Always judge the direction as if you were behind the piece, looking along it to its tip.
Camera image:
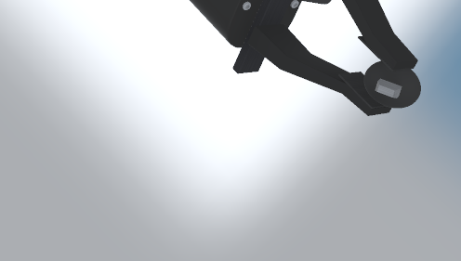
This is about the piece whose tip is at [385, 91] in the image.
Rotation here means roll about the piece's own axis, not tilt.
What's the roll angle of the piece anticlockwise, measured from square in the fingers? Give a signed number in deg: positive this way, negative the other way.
-11
